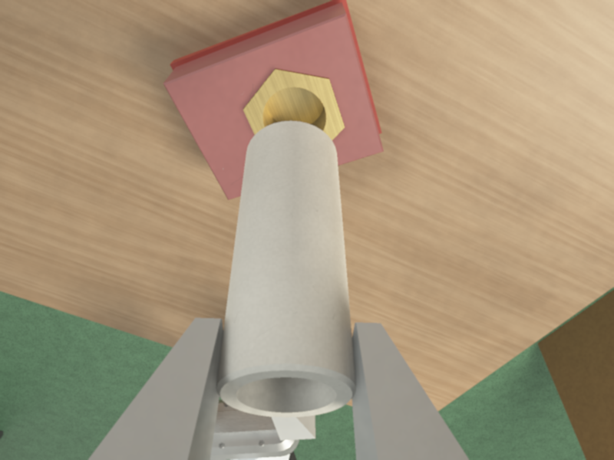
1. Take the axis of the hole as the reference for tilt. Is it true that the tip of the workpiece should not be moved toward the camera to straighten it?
Yes

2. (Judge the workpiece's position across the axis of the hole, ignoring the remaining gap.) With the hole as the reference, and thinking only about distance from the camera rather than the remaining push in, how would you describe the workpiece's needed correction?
Further from the camera

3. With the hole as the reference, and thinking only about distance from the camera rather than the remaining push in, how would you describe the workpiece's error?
Closer to the camera than the target

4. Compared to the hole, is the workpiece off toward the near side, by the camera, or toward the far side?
Toward the near side, 20.7 mm.
